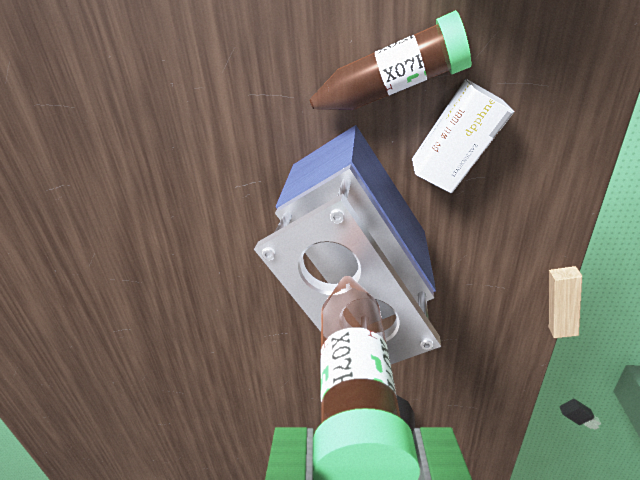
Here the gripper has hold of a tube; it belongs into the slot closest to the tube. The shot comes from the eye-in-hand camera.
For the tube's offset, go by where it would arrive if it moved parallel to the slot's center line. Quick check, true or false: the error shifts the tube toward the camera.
False
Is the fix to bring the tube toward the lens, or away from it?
Toward the lens, 2.6 mm.
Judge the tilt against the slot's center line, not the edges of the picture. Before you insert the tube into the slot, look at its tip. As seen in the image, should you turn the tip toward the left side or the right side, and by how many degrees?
The right side, 9 degrees
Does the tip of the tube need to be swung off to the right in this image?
Yes.
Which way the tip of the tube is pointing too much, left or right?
It points too much to the left.
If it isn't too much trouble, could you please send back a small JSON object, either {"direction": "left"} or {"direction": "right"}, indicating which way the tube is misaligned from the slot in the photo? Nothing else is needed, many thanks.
{"direction": "right"}
